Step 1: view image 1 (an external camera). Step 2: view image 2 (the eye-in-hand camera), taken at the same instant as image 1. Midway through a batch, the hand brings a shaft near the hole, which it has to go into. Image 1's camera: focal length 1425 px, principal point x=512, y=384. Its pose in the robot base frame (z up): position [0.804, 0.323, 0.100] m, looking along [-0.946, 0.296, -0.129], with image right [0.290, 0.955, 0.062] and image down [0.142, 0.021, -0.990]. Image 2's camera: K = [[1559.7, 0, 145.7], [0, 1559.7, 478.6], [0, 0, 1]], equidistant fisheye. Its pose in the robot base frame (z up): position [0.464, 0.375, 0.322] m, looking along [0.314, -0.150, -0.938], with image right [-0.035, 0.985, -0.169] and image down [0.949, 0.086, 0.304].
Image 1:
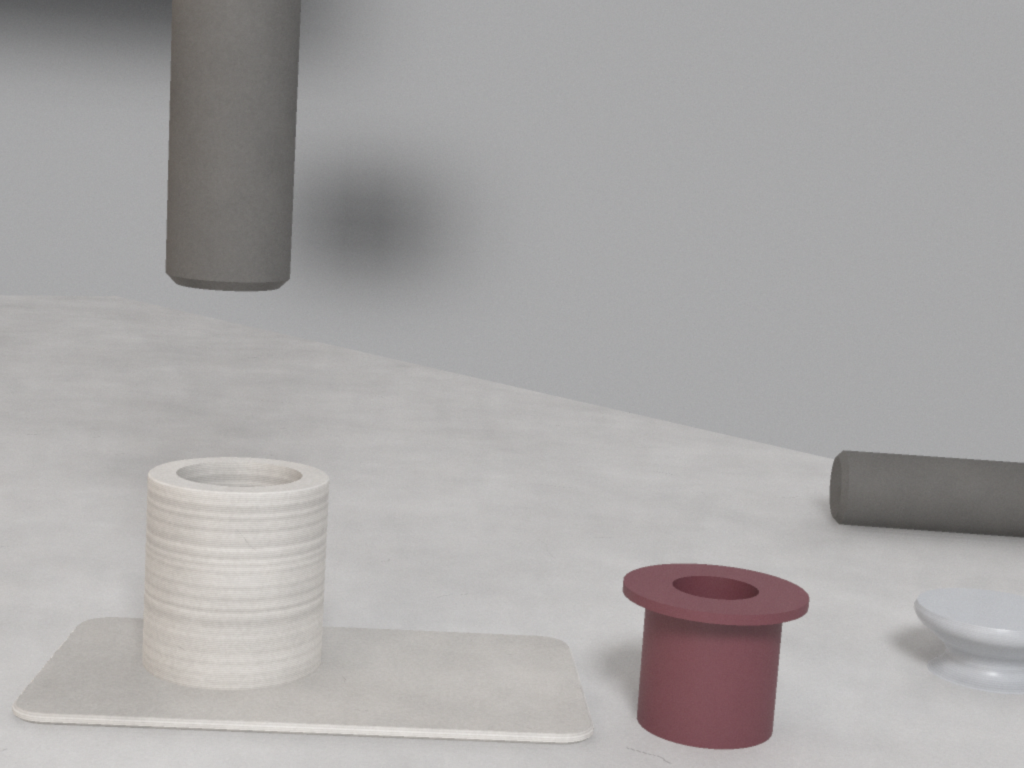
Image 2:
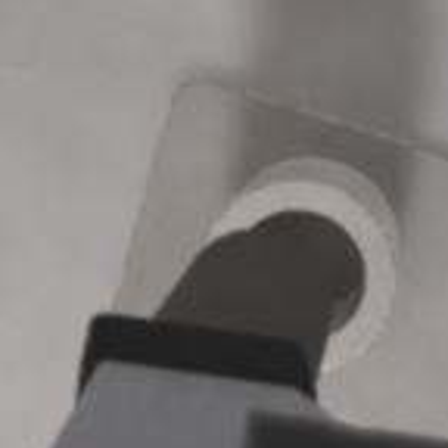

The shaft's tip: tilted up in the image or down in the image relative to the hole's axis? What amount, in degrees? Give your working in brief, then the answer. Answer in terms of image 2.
Tip at x=258, y=300
10 mm back along its center line: x=251, y=316
If it were straight, that would be at x=252, y=313
The difference has a component of 2.6 px down in the image
At about 6.39 px/mm, that's 2.6 / 6.39 = 0.4 mm
Its tail end leans asin(0.4 / 10) = 2° that way, so its tip points up in the image
=> Up, 2 degrees
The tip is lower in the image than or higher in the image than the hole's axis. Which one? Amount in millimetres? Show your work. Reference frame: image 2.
Tip at x=258, y=300, hole at x=297, y=277
Gap along the axis ≈ 38.0 mm
Pushed straight in, it lands at x=279, y=260
Its miss has a component of 16.3 px up in the image
Scale that way ≈ 5.37 px/mm
Offset = 16.3 / 5.37 = 3.0 mm
=> Higher, 3.0 mm
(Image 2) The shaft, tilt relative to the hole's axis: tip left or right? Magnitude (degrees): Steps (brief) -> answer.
Tip at x=258, y=300
10 mm back along its center line: x=251, y=316
If it were straight, that would be at x=252, y=313
The difference has a component of 0.6 px left
At about 6.5 px/mm, that's 0.6 / 6.5 = 0.1 mm
Its tail end leans asin(0.1 / 10) = 1° that way, so its tip points right
=> Right, 1 degree
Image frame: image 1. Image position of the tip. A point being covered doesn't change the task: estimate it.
x=228, y=285
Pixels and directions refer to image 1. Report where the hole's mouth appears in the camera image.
x=239, y=473
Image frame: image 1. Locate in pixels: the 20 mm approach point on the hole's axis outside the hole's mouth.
x=243, y=376
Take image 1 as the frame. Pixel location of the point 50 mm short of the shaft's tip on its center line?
x=236, y=29
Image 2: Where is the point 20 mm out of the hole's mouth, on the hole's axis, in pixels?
x=288, y=298
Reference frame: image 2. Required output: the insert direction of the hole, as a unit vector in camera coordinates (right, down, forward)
[0.17, -0.30, 0.94]
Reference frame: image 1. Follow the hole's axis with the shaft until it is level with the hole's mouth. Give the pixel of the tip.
x=221, y=470
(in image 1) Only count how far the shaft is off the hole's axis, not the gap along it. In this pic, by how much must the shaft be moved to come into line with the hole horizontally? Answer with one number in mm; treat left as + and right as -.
-3.7 mm
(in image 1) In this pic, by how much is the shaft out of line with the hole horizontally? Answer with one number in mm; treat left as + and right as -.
+3.7 mm
